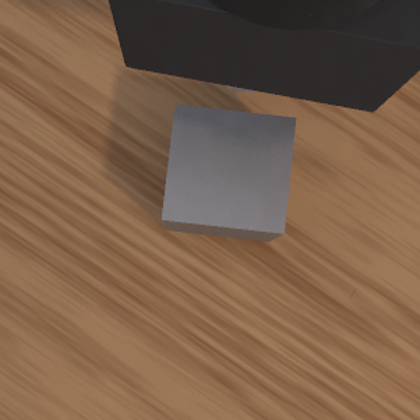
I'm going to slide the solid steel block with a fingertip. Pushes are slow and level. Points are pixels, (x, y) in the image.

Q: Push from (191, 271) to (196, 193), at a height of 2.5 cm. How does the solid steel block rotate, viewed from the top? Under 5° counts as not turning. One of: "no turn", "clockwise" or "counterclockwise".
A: clockwise
